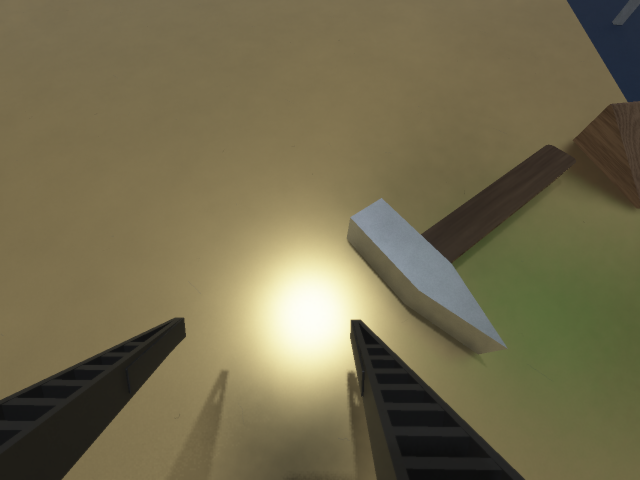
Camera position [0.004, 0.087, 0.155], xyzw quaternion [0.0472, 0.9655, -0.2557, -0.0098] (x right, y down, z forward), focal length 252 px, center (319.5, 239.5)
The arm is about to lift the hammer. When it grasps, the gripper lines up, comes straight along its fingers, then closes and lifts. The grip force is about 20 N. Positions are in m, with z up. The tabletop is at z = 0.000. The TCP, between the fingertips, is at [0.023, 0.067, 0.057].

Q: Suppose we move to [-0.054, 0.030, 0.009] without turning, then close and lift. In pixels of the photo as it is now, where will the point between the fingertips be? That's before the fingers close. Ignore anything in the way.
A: [404, 268]

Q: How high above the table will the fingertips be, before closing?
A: 0.009 m

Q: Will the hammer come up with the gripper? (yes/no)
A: yes
